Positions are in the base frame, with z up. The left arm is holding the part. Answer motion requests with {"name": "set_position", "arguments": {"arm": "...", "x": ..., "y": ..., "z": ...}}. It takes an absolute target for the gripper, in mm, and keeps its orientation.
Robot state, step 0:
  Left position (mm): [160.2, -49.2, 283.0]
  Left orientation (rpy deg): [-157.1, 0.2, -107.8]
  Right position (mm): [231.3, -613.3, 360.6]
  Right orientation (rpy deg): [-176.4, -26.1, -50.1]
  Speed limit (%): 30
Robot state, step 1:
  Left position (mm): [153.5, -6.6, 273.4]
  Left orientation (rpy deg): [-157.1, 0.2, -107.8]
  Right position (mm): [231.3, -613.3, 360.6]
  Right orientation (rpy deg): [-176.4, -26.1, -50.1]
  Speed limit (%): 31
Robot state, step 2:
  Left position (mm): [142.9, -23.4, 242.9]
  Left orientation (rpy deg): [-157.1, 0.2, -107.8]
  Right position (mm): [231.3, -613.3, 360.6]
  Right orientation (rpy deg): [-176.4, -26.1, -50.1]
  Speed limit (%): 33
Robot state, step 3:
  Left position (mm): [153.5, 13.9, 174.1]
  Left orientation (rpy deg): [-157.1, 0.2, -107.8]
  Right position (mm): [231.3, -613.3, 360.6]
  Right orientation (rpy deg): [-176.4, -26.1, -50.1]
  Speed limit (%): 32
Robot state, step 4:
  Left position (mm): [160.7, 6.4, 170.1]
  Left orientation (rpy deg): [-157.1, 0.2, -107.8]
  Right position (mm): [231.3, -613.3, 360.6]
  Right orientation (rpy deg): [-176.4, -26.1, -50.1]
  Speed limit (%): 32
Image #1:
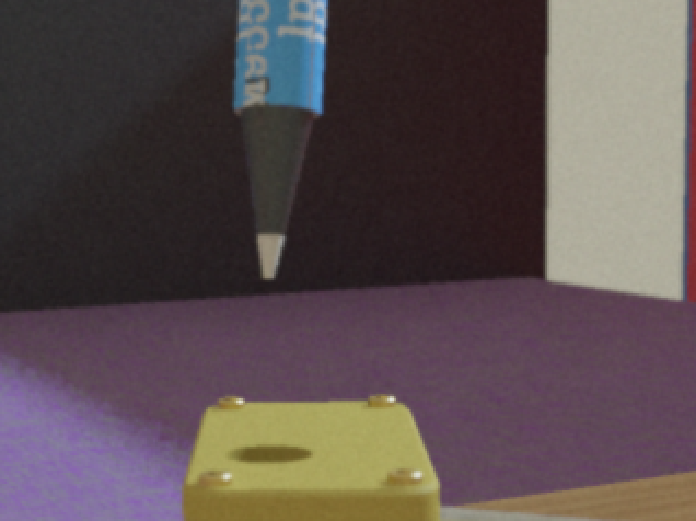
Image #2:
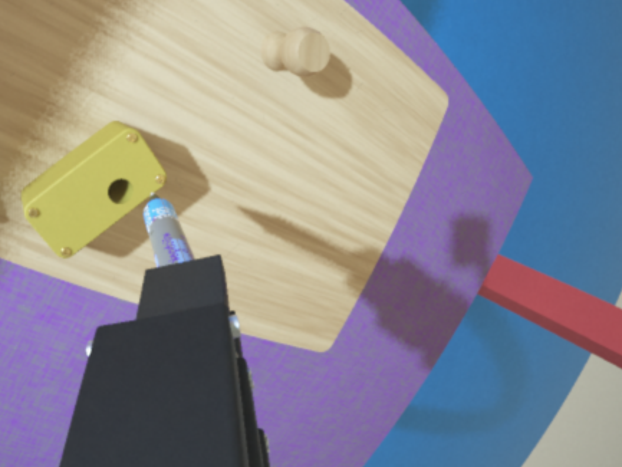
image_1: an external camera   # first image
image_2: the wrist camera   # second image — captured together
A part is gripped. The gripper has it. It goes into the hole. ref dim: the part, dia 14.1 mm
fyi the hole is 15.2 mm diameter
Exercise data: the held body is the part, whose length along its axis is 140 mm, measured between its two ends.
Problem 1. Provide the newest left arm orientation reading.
[-157.1, 0.2, -107.8]
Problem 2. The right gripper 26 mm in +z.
{"name": "set_position", "arguments": {"arm": "right", "x": 231.3, "y": -613.3, "z": 386.6}}
